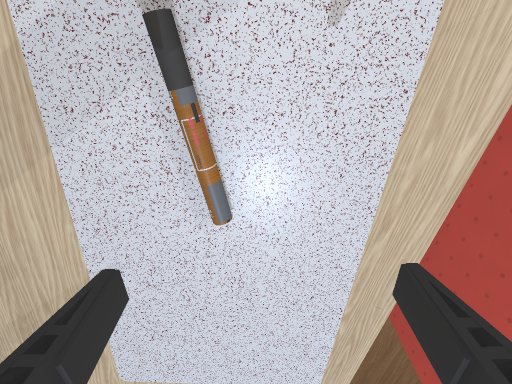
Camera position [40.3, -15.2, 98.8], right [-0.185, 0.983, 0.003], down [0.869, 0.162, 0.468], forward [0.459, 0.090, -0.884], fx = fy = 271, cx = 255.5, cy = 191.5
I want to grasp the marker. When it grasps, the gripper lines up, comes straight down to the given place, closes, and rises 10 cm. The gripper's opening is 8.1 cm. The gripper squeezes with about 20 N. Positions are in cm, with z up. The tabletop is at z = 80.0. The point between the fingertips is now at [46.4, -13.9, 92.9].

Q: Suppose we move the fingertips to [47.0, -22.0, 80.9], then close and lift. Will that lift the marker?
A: No.

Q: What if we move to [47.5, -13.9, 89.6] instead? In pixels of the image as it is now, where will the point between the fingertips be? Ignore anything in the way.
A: [253, 243]
